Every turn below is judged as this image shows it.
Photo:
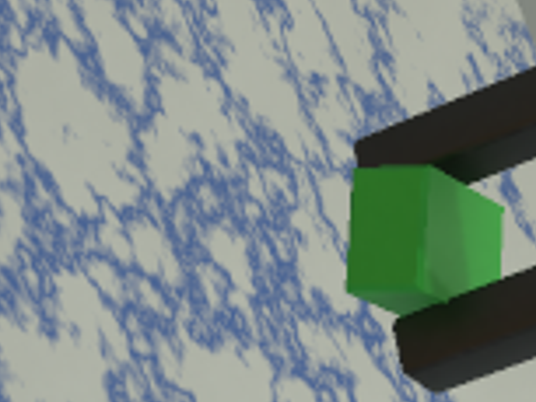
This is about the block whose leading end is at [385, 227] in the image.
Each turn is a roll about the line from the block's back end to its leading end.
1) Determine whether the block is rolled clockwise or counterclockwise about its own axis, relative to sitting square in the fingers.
clockwise
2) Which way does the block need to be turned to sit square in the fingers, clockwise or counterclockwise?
counterclockwise
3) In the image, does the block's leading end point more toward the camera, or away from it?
toward
